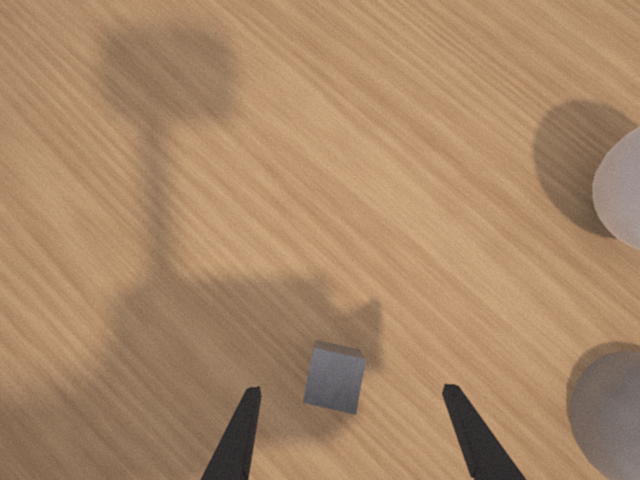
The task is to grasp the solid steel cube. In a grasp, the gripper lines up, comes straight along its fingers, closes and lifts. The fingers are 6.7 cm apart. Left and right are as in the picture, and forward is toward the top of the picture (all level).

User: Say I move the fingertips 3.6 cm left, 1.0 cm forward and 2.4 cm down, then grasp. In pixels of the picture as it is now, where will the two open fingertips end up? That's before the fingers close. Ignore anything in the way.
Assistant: [192, 351] and [341, 349]

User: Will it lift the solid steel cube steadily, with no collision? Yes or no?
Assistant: No
